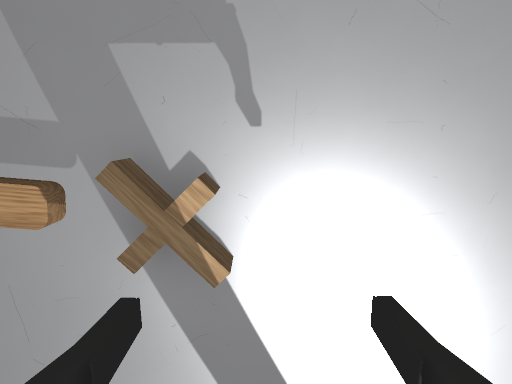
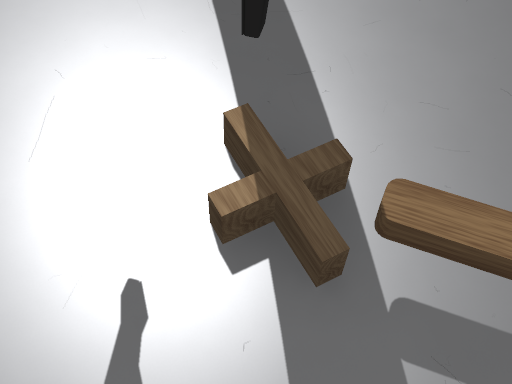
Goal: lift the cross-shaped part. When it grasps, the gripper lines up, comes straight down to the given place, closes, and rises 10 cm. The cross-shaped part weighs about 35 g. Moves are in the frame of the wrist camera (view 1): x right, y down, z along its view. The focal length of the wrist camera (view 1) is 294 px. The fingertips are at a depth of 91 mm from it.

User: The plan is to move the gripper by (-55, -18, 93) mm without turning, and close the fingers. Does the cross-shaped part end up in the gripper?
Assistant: Yes.

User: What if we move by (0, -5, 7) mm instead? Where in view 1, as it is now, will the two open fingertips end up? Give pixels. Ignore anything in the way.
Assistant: (149, 289) and (362, 287)

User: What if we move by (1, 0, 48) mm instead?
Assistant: (183, 270) and (333, 269)
